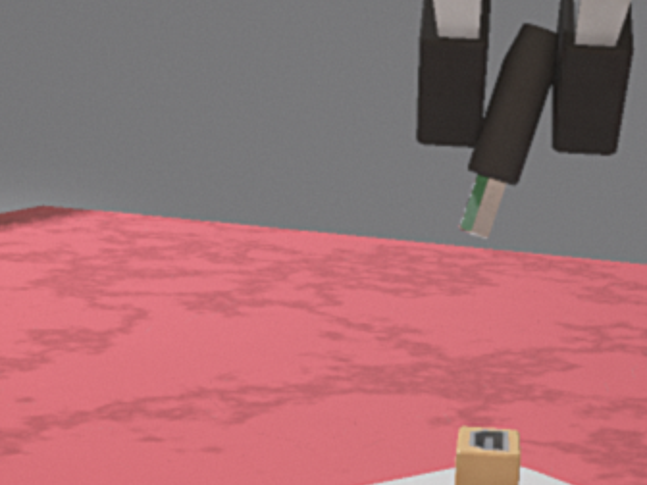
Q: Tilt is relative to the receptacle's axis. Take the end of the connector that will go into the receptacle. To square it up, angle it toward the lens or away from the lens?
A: Away from the lens
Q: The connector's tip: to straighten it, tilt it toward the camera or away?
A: Away, by 2°.
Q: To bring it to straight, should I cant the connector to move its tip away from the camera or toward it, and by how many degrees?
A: Tip away from the camera, 2°
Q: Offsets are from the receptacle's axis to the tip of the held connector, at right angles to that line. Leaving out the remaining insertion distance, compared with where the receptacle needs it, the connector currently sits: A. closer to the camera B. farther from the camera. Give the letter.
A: A
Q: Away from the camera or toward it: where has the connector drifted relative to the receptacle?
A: Toward it
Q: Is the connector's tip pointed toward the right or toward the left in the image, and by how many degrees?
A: Toward the left, 15°
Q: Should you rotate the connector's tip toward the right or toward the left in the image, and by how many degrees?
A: Toward the right, 15°
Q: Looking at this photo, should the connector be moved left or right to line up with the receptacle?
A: It should be moved right.
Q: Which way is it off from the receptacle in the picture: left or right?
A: Left
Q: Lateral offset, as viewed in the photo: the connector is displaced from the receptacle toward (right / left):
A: Left
